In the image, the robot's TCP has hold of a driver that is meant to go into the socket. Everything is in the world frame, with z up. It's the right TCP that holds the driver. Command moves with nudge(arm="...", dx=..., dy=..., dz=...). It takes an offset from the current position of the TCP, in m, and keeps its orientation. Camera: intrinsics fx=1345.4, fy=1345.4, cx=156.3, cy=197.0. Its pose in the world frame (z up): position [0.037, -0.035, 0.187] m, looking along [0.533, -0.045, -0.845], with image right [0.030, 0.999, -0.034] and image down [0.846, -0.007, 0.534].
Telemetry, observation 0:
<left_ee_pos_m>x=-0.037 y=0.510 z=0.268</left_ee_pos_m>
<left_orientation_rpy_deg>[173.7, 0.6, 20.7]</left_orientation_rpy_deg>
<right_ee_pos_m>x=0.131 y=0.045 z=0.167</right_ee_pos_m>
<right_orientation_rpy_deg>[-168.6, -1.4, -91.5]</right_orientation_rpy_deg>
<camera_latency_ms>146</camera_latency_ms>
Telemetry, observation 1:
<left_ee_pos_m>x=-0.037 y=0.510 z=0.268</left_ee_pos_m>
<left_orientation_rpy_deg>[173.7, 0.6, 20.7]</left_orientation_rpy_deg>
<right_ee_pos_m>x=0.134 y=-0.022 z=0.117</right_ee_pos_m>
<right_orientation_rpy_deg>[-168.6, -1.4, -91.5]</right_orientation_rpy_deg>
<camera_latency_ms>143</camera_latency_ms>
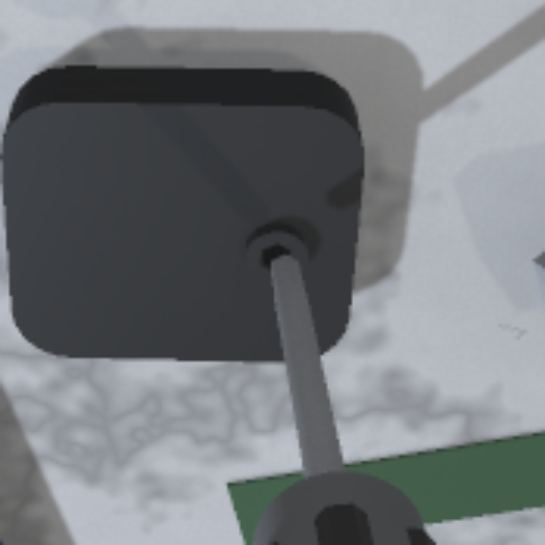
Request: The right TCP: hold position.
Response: nudge(arm="right", dx=0.000, dy=0.000, dz=0.000)
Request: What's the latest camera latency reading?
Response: 143 ms
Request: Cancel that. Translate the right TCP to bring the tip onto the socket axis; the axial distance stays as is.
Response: nudge(arm="right", dx=0.004, dy=-0.001, dz=0.000)
